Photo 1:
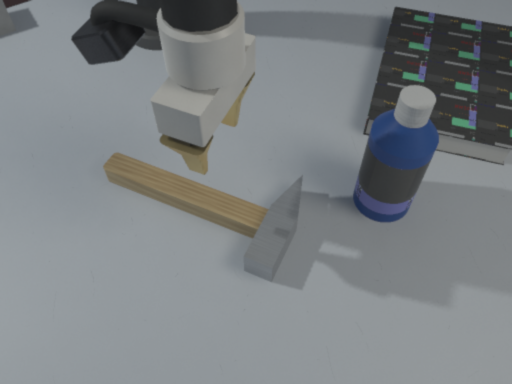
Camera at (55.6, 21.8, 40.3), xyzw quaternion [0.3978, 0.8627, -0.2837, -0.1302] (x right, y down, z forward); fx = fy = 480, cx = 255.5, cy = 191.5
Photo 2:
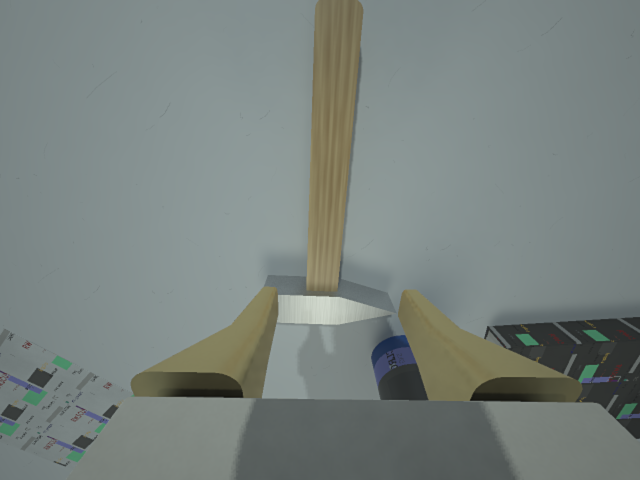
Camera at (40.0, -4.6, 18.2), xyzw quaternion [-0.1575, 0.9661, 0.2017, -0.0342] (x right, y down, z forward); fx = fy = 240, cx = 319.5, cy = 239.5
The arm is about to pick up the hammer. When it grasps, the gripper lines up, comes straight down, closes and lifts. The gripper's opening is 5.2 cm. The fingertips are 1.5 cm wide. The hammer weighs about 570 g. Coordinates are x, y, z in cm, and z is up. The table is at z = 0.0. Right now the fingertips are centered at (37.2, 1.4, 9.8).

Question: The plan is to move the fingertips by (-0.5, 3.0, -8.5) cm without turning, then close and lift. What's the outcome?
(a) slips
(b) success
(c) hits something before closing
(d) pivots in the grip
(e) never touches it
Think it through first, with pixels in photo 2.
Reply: Open fingertips: (291, 263) and (356, 265)
Their height above the table: 1.4 cm
Way in: clear.
The fingers overlap it by 0.7 cm from their tips.
Width at the pads: 2.4 cm
Once gripped, the pads press on it head-on.
Weight: about 570 g
Center of mass: (317, 289), 2.5 cm horizontally from the middle of where it's gripped
The pads can hold that.
Answer: b
